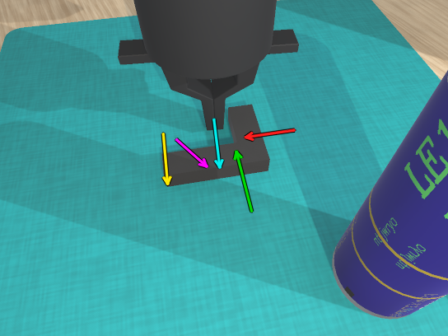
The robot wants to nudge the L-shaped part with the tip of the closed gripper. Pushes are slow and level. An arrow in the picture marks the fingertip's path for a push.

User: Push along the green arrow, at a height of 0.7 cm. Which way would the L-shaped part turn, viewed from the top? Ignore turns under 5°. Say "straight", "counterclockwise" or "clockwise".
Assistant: counterclockwise
